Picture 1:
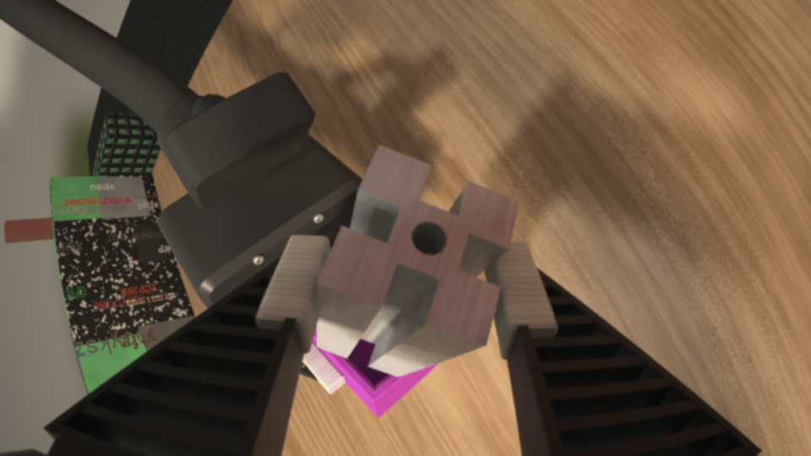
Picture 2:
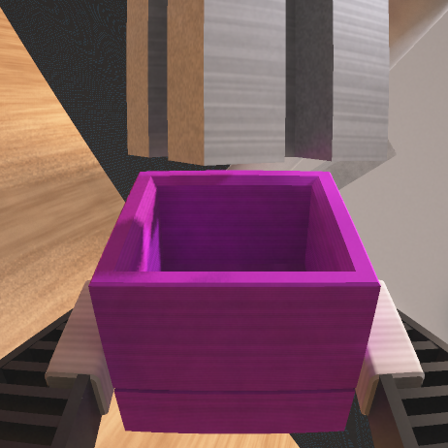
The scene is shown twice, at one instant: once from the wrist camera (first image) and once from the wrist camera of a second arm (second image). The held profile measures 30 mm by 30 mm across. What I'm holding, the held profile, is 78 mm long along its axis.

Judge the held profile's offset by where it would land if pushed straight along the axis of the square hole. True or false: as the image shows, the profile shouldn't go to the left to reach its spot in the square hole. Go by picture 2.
False
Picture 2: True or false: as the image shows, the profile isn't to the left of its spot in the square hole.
True
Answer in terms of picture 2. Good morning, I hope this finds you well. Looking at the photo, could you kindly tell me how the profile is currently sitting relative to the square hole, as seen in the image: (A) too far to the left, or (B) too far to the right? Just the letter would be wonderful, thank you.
B
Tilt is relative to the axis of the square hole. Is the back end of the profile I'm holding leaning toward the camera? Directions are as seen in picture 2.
No.
